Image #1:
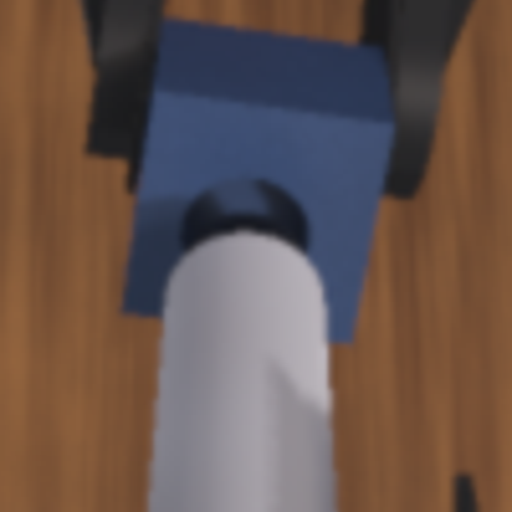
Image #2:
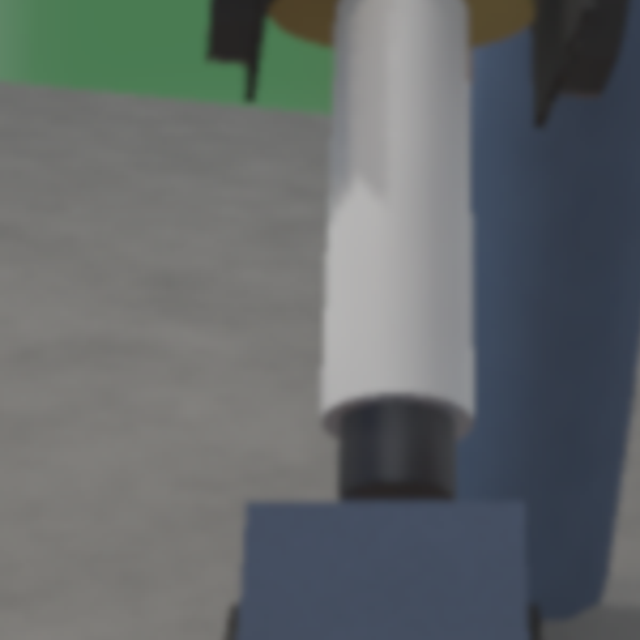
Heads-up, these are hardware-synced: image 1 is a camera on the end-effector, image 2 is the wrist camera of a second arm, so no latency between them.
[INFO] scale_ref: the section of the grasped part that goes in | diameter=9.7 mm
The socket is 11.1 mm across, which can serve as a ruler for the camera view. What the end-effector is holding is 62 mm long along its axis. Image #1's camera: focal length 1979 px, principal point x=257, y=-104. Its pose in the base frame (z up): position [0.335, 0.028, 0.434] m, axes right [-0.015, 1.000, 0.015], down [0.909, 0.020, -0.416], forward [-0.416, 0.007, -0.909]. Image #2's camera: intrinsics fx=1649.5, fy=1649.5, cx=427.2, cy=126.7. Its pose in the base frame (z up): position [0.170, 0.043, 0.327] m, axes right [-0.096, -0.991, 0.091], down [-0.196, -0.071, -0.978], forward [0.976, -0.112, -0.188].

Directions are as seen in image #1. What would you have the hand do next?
It's lined up and straight, so guide it straight in.
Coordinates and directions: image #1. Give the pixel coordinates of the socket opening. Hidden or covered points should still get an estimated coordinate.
x=245, y=236
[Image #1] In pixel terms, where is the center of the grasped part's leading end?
x=245, y=261
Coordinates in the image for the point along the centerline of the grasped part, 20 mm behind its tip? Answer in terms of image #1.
x=243, y=398
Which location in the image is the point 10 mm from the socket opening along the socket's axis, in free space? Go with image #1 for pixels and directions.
x=244, y=297
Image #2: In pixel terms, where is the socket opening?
x=396, y=554
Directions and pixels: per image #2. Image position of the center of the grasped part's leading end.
x=396, y=501
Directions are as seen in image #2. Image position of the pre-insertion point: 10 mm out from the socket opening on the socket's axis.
x=397, y=435
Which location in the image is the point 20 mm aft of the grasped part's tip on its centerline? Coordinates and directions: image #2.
x=398, y=279
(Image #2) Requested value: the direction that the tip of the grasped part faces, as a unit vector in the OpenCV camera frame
[0.00, 0.84, -0.54]
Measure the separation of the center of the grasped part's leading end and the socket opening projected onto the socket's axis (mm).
4.3
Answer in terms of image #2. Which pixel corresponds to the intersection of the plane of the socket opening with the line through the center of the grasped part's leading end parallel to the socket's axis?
x=396, y=554
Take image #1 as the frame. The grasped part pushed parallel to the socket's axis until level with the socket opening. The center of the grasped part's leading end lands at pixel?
x=245, y=236
